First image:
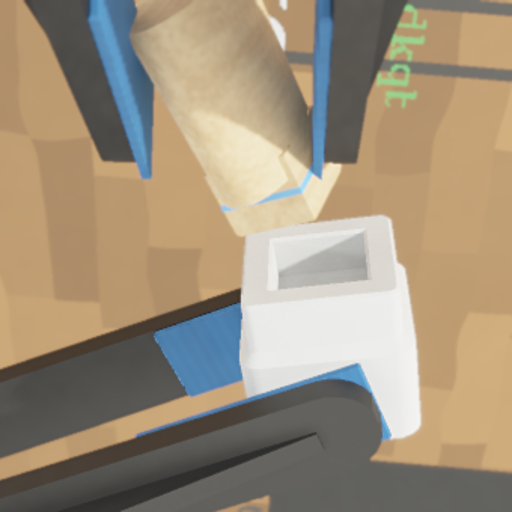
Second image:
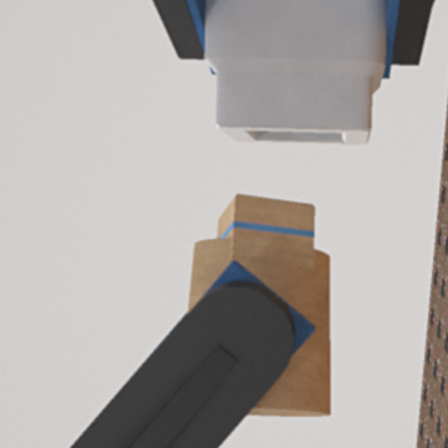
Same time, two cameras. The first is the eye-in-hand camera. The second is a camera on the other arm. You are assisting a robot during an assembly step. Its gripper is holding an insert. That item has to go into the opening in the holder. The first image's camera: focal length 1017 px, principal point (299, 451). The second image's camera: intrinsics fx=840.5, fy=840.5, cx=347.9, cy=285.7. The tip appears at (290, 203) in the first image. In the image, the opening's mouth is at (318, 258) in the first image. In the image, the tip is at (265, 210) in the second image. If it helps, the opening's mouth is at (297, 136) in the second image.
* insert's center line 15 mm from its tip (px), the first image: (235, 94)
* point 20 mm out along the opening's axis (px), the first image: (300, 113)
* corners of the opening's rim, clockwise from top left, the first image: (272, 239), (363, 229), (368, 278), (270, 288)
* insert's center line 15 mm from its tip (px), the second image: (260, 316)
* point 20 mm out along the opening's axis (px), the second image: (294, 278)
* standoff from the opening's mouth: 1.04 cm
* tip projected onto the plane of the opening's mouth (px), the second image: (266, 134)
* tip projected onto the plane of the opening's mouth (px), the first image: (301, 276)

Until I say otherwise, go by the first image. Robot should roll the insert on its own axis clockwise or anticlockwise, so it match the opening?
anticlockwise

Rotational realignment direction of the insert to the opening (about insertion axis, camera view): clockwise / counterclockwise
counterclockwise

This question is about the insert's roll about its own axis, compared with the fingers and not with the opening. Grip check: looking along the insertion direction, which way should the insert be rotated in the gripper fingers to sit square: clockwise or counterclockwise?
Counterclockwise

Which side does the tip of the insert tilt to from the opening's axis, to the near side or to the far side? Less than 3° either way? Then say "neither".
neither

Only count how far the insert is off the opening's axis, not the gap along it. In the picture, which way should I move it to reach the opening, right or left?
right

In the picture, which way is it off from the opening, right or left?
left

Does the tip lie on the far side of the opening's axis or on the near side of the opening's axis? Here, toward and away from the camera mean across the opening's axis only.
near side

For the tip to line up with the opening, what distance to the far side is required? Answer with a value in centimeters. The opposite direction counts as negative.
0.40

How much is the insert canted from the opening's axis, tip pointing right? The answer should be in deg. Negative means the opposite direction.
17
